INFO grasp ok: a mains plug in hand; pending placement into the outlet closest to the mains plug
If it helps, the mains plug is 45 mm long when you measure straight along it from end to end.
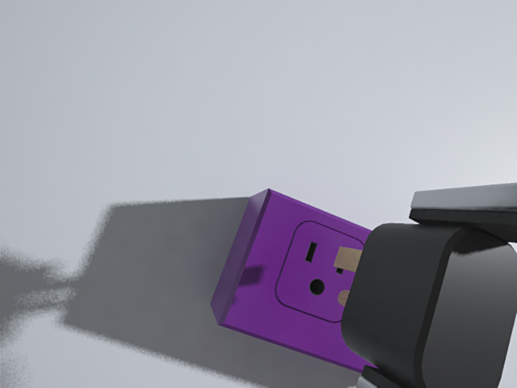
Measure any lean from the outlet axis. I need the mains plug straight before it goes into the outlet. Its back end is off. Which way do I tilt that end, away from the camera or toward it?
Toward the camera.
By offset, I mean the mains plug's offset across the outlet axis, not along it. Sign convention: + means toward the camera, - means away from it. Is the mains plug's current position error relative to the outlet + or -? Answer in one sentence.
The error is -.
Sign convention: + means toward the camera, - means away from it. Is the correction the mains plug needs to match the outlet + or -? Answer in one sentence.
The correction is +.
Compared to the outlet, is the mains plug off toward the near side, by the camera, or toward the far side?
Toward the far side, 1.2 mm.
